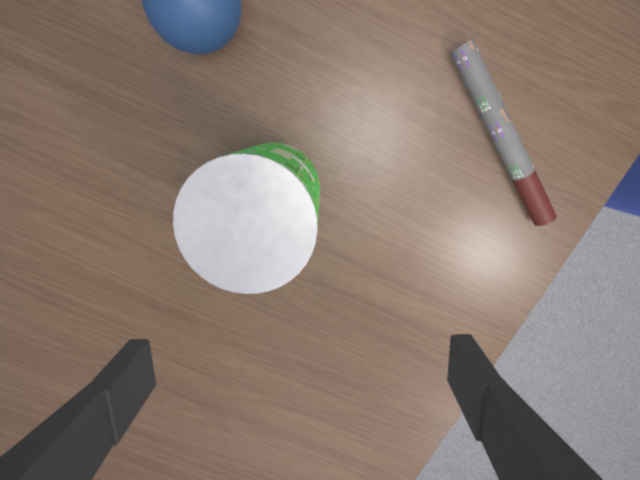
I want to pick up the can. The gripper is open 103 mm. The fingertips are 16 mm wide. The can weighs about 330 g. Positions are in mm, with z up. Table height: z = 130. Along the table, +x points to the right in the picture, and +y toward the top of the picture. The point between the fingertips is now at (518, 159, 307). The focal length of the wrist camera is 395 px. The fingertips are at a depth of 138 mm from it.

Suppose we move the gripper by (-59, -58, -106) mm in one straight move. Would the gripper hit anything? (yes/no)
no

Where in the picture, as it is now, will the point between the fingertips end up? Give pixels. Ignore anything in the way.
(219, 345)

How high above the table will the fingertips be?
71 mm
